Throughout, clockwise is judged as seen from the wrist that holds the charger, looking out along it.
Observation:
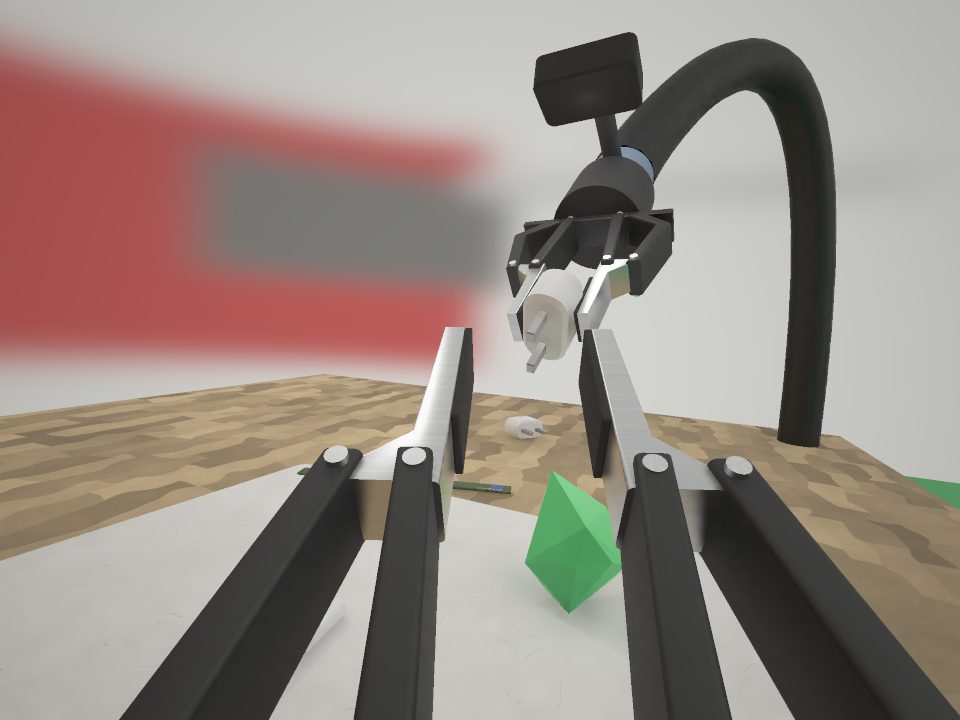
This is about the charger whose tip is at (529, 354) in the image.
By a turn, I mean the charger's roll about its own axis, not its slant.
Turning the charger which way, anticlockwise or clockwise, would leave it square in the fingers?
clockwise
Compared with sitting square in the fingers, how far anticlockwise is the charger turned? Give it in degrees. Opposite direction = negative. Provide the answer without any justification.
14
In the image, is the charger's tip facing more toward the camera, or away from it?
toward
